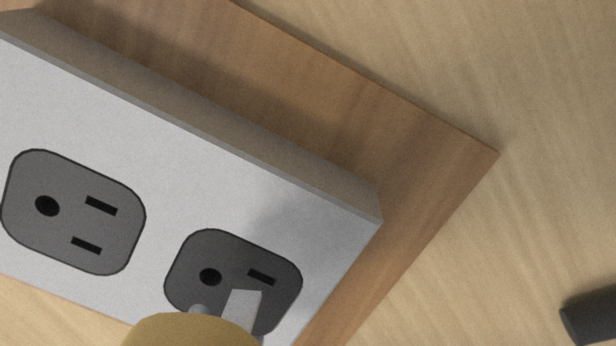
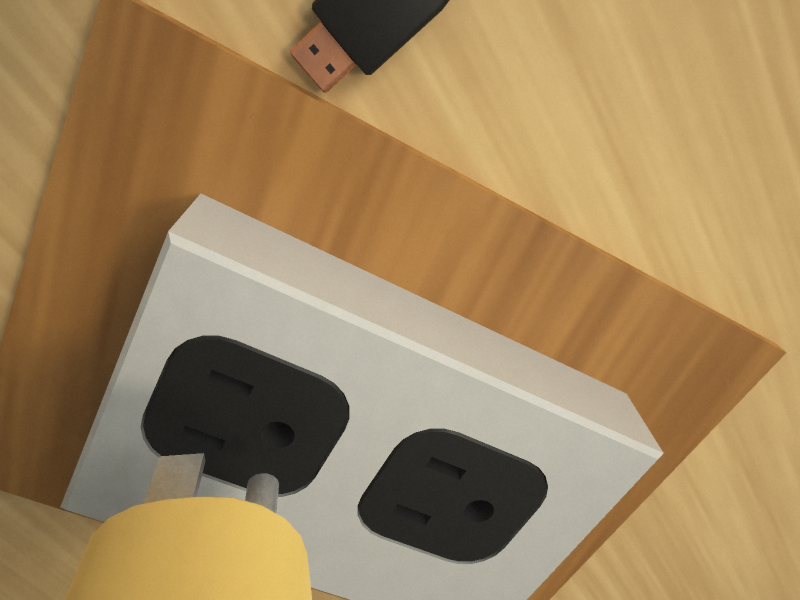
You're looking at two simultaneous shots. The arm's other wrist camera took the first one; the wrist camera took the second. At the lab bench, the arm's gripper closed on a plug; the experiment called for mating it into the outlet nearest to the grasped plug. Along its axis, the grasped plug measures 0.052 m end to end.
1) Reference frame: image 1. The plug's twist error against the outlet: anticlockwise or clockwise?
The twist error is anticlockwise.

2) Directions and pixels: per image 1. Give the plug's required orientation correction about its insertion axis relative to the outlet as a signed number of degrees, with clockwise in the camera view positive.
28°

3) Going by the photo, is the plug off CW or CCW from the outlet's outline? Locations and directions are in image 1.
It's off 28° CCW.

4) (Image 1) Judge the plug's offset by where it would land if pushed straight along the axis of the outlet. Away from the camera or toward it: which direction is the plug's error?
Toward the camera.

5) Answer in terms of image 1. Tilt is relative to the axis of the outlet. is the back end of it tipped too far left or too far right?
left
